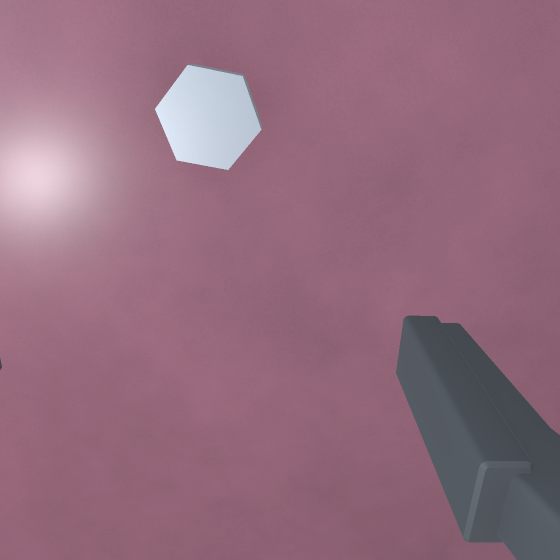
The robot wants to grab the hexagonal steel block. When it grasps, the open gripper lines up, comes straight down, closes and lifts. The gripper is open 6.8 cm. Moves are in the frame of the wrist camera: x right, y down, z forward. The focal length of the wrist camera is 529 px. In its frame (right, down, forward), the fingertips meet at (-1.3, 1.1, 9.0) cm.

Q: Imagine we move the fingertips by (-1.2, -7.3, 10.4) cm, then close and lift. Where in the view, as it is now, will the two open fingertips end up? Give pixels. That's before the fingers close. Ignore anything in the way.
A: (118, 107) and (304, 113)

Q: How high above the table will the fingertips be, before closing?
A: 0.7 cm

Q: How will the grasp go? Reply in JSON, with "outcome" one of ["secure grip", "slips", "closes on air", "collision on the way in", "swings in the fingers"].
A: {"outcome": "secure grip"}
